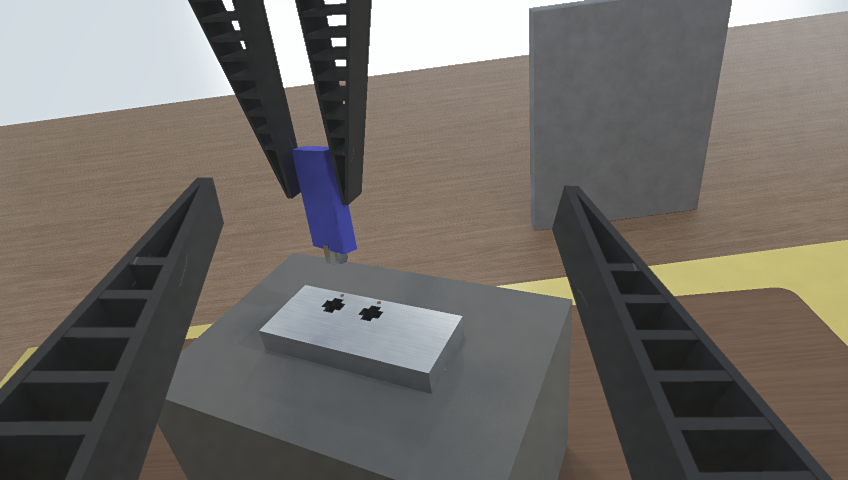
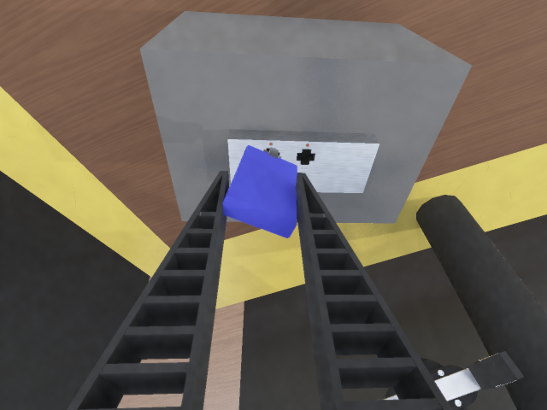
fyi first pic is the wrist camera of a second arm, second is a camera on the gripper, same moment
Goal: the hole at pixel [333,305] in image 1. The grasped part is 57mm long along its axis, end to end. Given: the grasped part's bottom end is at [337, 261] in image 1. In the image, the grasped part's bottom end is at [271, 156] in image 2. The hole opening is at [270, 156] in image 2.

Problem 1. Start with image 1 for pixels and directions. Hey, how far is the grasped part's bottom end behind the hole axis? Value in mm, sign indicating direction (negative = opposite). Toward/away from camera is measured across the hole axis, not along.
9
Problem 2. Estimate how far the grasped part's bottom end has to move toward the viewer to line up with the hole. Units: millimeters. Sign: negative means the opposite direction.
9
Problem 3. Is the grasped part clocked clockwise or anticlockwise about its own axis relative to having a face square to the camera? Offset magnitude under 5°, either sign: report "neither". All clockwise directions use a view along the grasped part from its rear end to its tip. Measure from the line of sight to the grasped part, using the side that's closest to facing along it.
anticlockwise
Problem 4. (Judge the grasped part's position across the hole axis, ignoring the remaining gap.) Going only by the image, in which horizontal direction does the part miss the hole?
Rightward
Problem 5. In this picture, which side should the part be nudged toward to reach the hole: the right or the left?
It should be nudged toward the left.
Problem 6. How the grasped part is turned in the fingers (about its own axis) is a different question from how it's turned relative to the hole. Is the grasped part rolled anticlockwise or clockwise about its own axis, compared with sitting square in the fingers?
clockwise
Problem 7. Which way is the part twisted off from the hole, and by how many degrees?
Clockwise, 20°
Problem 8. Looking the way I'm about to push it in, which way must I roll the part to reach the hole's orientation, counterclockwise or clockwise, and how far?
Counterclockwise, 20°.
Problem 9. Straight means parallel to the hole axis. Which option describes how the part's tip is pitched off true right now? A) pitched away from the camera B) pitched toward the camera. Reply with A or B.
B
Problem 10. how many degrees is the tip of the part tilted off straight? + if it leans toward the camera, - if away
+11°
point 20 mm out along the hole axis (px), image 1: [325, 272]
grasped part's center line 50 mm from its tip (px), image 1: [316, 162]
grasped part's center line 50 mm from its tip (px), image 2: [260, 207]
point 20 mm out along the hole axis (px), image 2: [271, 175]
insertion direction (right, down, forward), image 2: [-0.04, -0.68, 0.73]
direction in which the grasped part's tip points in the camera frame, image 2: [0.06, -0.54, 0.84]
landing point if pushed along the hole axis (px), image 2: [270, 138]
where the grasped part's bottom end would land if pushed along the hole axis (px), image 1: [344, 291]
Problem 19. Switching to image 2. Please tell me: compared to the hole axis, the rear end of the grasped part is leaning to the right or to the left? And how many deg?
left, 6°
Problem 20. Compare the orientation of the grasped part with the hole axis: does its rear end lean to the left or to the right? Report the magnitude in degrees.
left, 6°
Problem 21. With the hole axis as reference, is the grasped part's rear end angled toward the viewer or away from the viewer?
toward
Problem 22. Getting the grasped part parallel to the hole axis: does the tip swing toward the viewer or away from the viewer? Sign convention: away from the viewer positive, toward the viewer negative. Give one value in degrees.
-10
